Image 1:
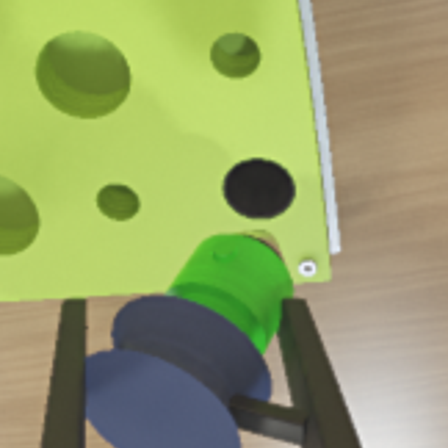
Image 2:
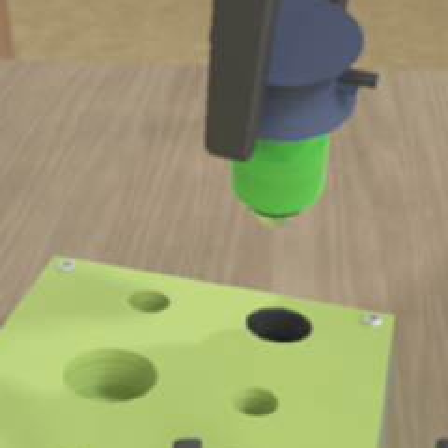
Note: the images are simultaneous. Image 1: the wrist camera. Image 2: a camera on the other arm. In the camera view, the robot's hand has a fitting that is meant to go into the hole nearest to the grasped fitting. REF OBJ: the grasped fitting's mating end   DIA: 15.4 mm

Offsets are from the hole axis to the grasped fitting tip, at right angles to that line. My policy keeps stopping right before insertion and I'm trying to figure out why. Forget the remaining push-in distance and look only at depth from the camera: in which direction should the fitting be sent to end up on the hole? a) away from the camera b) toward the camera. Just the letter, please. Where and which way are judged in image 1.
a
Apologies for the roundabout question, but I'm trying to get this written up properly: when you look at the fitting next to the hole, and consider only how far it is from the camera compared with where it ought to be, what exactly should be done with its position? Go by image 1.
Move it farther from the camera
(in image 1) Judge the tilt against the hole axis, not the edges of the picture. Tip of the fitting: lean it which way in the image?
Left
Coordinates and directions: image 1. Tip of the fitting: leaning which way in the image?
Right
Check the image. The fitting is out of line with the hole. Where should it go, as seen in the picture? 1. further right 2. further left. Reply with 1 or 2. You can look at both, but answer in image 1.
2
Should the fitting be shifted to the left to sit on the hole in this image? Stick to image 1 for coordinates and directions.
Yes
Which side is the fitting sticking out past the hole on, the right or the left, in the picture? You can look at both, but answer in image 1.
right
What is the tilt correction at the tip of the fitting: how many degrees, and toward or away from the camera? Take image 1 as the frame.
3° away from the camera
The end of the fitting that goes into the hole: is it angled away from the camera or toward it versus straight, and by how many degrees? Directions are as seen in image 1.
Toward the camera, 3°
